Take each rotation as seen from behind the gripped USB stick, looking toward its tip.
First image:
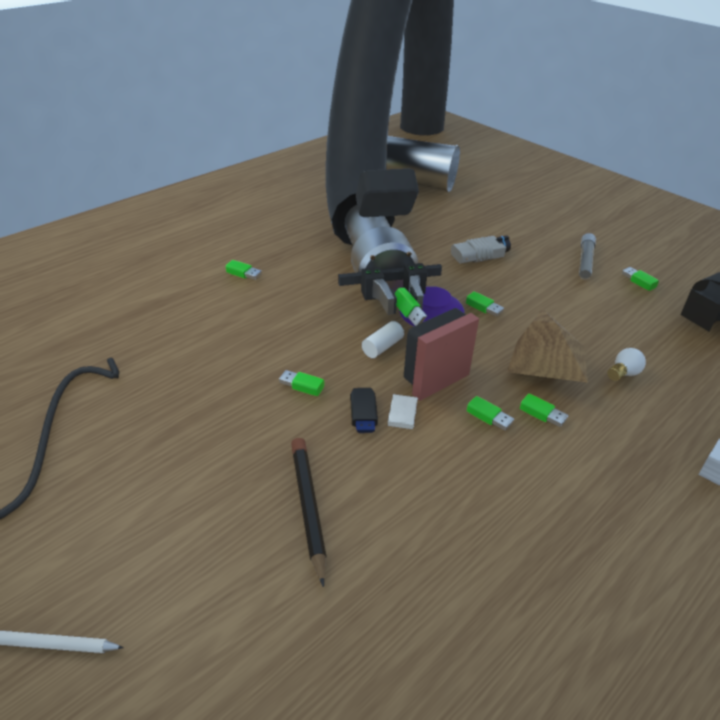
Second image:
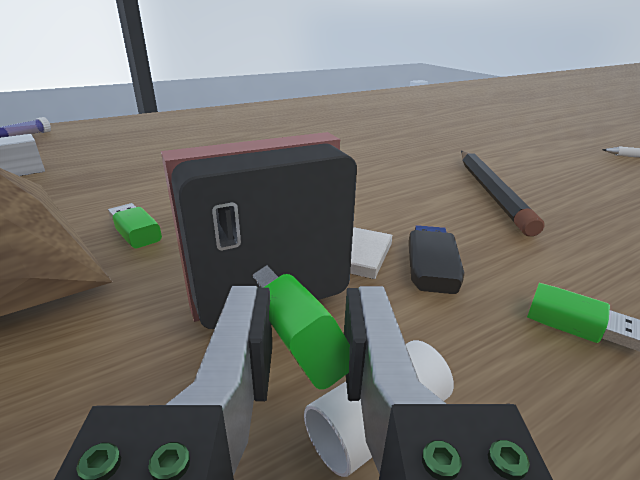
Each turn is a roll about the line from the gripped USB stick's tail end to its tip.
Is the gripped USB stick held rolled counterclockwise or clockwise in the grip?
Counterclockwise
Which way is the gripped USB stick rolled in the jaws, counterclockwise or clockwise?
Counterclockwise
